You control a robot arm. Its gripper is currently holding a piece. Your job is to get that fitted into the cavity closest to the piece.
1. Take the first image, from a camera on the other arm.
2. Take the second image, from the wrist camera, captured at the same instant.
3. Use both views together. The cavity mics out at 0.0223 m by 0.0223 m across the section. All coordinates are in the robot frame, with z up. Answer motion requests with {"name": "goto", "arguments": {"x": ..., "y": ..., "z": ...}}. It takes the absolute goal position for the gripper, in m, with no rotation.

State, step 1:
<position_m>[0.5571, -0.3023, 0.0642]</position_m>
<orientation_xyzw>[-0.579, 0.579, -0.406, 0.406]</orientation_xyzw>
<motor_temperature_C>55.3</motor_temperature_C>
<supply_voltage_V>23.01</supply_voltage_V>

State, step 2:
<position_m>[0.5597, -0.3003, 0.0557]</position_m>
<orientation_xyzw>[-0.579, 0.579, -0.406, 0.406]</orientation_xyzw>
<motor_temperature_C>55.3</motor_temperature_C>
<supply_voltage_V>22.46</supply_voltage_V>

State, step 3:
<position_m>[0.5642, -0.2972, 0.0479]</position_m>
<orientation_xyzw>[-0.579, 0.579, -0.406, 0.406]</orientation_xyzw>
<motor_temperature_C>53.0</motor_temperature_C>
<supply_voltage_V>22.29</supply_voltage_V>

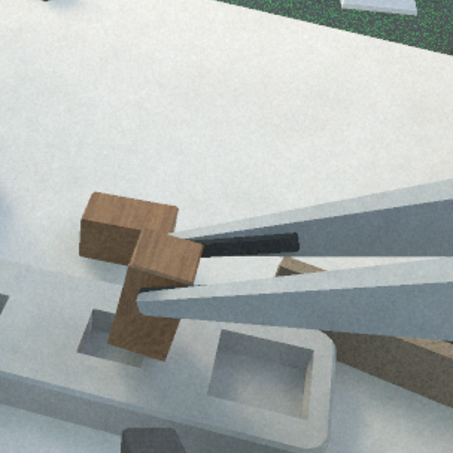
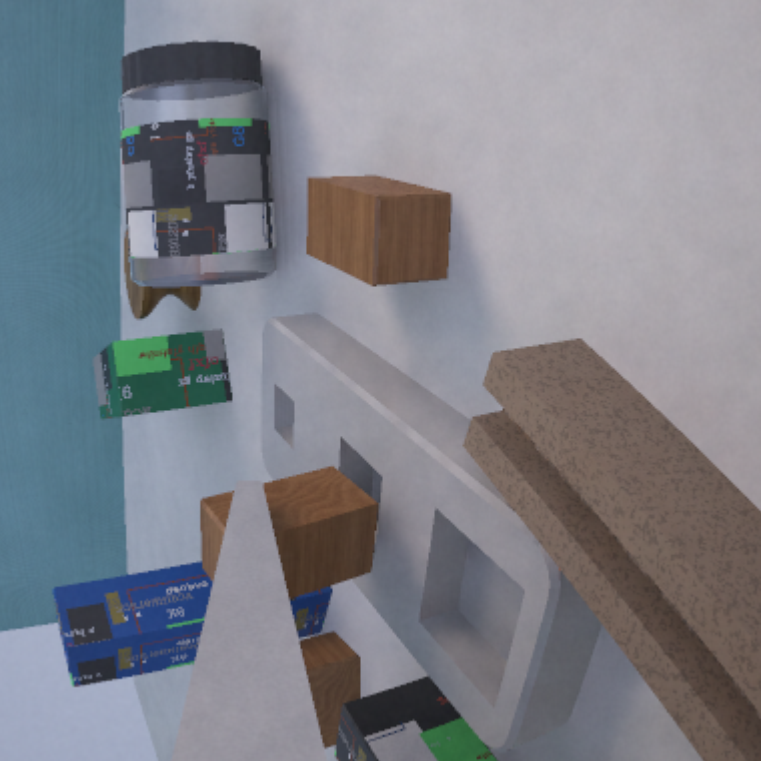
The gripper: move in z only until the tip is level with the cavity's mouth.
{"name": "goto", "arguments": {"x": 0.5642, "y": -0.2972, "z": 0.0427}}
